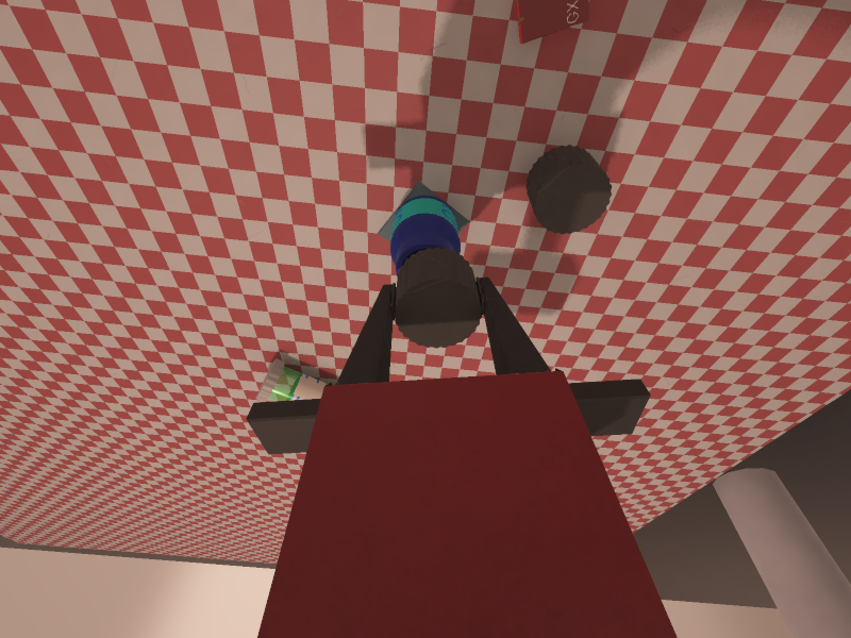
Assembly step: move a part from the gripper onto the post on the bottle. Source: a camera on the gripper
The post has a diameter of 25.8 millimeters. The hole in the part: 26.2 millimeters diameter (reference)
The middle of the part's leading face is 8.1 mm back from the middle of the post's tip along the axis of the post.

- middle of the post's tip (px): (426,270)
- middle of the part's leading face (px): (435,282)
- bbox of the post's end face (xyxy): [397, 244, 455, 294]
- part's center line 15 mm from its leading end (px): (437,303)
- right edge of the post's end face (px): (455,269)
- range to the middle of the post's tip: 15.5 cm
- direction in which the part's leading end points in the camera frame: [-0.01, -0.62, 0.78]
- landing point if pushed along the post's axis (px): (435,272)

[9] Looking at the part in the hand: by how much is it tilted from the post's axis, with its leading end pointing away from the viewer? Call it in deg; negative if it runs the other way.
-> 0

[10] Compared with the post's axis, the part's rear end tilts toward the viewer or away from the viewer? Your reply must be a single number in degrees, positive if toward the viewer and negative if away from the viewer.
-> 0

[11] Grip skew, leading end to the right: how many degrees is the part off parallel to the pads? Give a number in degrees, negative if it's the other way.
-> 0

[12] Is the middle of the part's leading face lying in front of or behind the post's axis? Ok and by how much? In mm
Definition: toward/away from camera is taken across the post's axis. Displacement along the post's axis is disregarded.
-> 1 mm behind
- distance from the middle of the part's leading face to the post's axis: 4 mm
